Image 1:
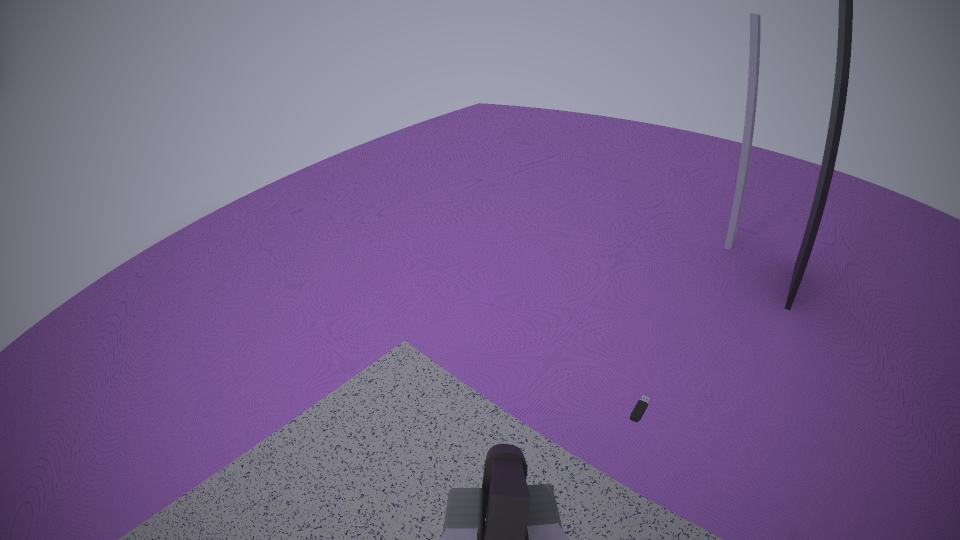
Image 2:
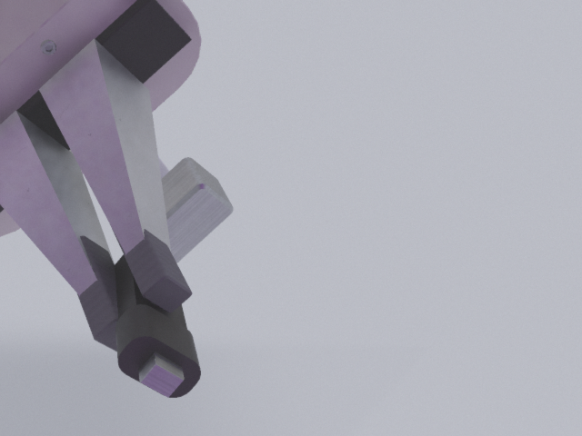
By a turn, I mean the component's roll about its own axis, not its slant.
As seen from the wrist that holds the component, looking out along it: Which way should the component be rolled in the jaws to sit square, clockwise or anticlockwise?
Anticlockwise

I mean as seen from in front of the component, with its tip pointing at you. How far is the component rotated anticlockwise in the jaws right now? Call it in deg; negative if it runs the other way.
9

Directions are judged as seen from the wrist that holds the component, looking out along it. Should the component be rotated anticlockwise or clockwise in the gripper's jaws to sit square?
Anticlockwise
